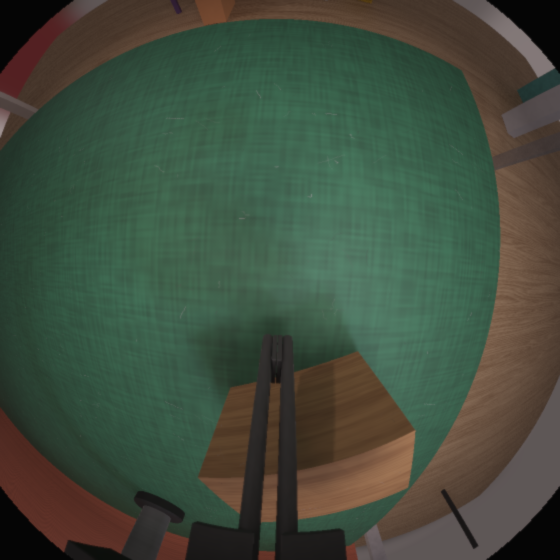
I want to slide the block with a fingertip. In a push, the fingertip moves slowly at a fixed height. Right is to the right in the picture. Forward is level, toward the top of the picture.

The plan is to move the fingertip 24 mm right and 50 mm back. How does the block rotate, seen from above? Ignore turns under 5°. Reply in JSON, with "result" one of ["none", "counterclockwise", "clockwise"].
{"result": "clockwise"}

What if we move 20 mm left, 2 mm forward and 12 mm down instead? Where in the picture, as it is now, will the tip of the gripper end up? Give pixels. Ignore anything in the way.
(244, 334)

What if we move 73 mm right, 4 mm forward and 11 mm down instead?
(393, 328)

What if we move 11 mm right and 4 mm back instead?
(298, 353)

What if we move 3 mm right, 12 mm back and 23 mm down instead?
(282, 349)
